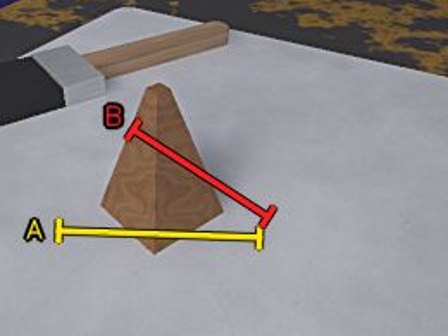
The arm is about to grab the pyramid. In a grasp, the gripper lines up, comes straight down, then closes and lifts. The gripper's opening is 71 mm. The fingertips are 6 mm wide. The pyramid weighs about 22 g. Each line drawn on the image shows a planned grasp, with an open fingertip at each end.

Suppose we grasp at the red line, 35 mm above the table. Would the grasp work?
Yes
